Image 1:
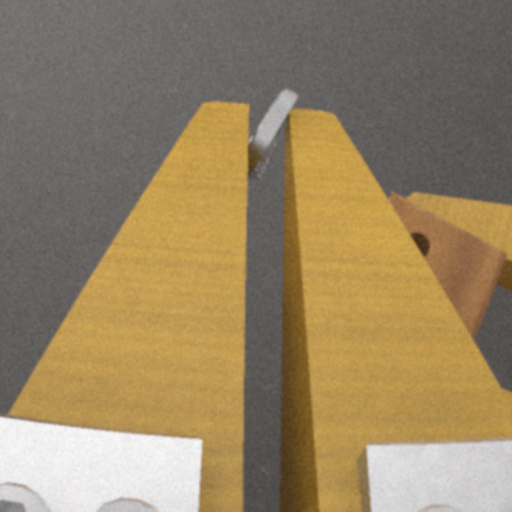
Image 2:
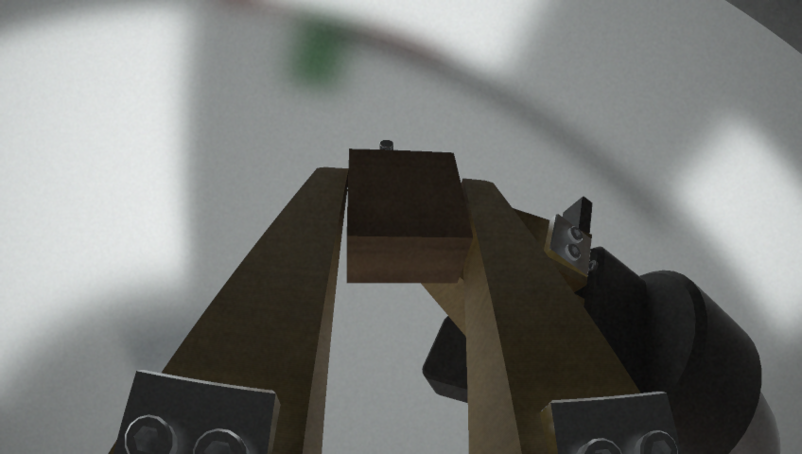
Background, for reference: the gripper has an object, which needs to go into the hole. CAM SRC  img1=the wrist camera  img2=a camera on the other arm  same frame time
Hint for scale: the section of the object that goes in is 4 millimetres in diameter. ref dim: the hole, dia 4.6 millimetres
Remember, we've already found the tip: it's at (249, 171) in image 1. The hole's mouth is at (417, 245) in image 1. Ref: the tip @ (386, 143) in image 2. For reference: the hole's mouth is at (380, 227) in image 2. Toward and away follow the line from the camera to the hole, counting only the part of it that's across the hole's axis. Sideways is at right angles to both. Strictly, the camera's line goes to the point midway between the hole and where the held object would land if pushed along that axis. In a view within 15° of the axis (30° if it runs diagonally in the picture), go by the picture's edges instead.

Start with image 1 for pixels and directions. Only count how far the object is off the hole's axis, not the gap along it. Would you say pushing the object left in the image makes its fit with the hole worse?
Yes
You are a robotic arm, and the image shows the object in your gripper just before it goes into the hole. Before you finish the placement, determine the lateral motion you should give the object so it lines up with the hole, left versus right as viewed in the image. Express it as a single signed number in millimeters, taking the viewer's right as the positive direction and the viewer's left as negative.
+31.0 mm
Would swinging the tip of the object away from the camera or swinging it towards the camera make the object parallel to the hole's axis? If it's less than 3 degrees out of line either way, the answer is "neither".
Towards
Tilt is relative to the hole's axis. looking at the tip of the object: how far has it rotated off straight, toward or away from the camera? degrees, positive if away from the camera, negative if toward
+4°
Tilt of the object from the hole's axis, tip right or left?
Left
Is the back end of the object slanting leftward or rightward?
It slants rightward.
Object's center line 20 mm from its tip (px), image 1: (269, 128)
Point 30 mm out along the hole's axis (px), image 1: (489, 173)
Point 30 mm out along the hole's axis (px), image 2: (373, 297)
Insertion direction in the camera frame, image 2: [0.11, -0.66, -0.75]
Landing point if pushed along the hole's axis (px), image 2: (386, 142)
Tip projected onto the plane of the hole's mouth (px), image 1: (249, 172)
